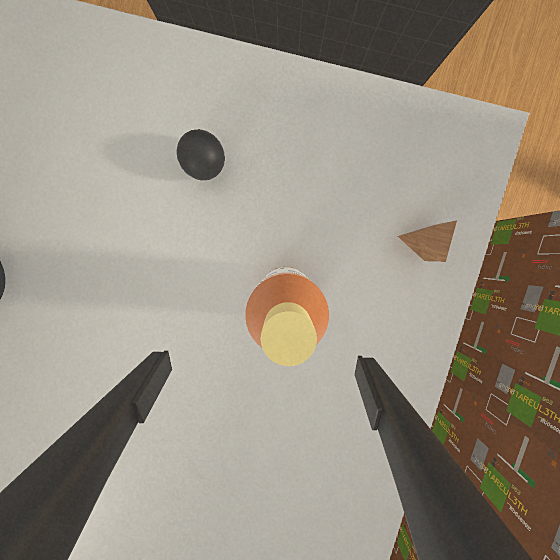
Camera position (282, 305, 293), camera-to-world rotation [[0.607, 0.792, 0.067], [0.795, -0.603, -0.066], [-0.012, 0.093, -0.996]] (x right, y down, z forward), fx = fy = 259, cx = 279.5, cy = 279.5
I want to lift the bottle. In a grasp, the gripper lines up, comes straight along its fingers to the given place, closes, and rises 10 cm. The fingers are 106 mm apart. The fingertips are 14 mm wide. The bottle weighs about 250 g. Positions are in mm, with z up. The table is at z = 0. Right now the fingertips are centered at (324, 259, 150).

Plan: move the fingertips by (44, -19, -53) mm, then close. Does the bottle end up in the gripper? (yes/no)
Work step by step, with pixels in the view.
Open fingertips: (216, 389) and (349, 393)
Their height above the table: 97 mm
Way in: clear.
Between the pads: nothing. They close 32 mm to the side of it.
Answer: no

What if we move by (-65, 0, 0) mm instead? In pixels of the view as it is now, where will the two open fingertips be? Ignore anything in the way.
(97, 270) and (287, 275)

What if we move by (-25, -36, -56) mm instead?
(146, 333) and (279, 336)

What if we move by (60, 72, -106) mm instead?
(312, 321) and (421, 323)

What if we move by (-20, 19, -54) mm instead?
(203, 297) and (340, 300)

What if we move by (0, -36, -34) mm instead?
(152, 370) and (300, 374)

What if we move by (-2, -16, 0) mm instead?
(146, 372) and (330, 377)

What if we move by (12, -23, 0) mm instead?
(153, 398) and (335, 404)

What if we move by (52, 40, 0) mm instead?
(280, 389) and (465, 394)
